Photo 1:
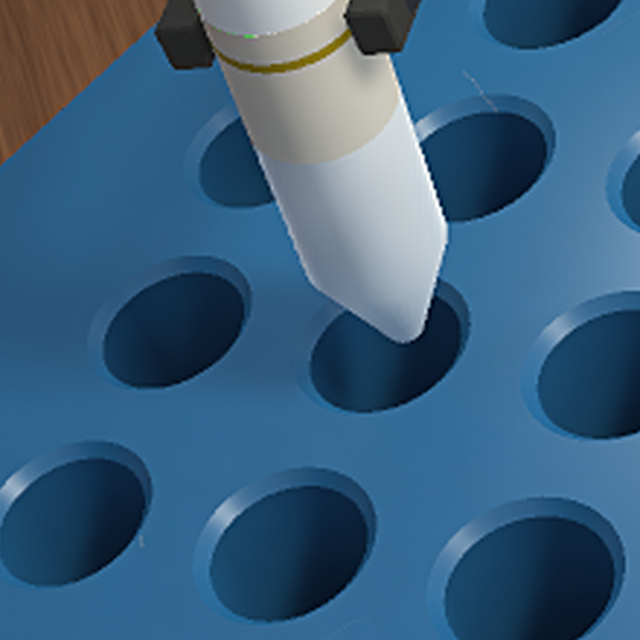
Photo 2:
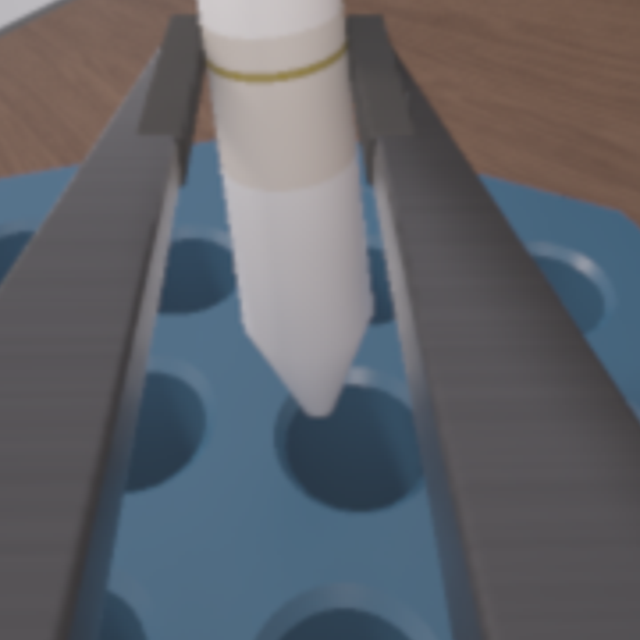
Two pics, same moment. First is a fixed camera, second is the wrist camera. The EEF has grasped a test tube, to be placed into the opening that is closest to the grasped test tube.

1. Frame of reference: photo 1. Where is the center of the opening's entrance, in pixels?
(381, 342)
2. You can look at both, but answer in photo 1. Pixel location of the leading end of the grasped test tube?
(405, 328)
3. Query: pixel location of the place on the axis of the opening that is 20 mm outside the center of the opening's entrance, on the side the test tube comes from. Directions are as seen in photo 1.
(338, 255)
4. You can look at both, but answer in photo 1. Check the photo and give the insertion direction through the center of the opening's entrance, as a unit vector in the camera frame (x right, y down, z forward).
[0.34, 0.62, 0.71]
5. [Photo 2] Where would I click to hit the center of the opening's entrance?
(356, 433)
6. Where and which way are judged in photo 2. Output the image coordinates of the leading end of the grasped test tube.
(318, 403)
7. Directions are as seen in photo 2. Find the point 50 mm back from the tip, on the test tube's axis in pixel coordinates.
(288, 147)
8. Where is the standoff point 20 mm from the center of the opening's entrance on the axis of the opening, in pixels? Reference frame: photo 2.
(356, 339)
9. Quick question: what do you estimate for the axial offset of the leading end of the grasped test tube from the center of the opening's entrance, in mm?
5.1 mm
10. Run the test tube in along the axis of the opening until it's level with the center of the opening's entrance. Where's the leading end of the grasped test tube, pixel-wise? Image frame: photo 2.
(319, 426)
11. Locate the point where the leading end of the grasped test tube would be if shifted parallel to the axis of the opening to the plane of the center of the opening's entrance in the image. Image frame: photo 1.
(416, 350)
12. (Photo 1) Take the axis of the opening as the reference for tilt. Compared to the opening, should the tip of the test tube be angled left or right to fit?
Right.
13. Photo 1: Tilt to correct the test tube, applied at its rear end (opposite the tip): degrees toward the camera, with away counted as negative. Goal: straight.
-4.1°
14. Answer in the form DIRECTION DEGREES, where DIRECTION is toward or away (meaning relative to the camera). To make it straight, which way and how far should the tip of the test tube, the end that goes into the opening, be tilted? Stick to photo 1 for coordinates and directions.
toward 4.1
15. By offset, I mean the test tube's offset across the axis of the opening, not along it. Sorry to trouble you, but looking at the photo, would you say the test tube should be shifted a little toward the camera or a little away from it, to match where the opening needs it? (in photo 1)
away
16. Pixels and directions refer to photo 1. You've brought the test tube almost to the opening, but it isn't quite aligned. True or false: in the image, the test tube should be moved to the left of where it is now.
True
